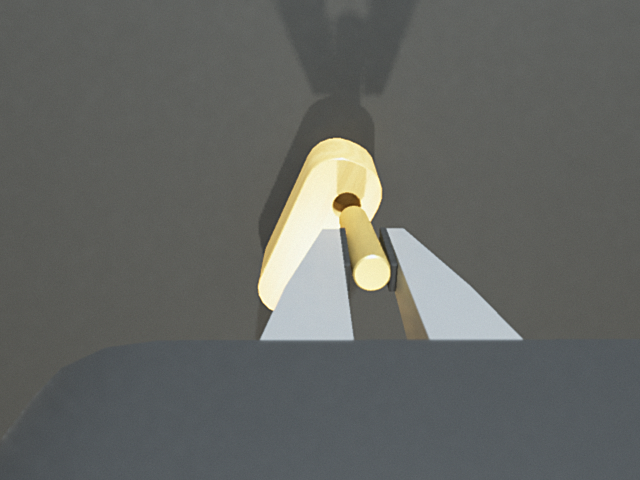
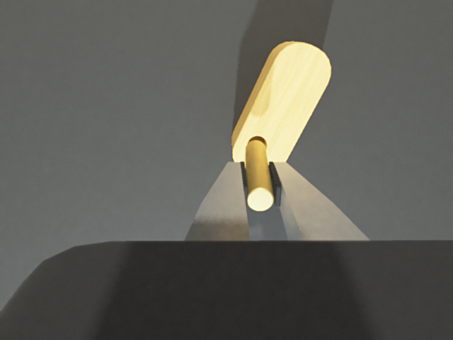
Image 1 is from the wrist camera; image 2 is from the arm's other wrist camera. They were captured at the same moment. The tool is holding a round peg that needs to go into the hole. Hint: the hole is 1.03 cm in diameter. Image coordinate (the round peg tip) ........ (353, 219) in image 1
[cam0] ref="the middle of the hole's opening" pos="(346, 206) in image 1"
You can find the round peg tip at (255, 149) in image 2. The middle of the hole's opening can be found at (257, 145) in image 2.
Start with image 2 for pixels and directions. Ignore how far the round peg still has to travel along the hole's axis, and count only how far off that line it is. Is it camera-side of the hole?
Yes.
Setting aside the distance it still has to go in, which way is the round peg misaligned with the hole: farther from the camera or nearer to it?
Nearer
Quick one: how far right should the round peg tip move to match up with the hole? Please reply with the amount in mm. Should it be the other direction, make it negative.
1
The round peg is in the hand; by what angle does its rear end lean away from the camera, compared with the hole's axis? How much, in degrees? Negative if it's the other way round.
6
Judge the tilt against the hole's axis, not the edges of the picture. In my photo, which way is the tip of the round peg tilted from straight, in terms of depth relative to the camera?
Toward the camera
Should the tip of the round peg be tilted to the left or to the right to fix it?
The tip should be tilted to the left.
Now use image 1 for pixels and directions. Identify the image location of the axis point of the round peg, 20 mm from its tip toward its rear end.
(360, 239)
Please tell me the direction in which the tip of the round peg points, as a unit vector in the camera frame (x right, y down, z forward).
[-0.05, -0.35, 0.94]
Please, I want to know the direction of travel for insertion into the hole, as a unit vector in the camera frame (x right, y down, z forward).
[0.00, -0.46, 0.89]
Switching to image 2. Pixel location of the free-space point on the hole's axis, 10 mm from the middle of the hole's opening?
(259, 151)
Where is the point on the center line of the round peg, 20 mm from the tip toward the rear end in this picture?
(257, 168)
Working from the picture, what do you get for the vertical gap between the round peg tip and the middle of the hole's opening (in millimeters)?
10
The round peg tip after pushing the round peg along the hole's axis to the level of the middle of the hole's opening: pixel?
(253, 143)
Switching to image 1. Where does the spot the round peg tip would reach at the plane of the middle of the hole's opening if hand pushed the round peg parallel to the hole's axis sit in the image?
(351, 208)
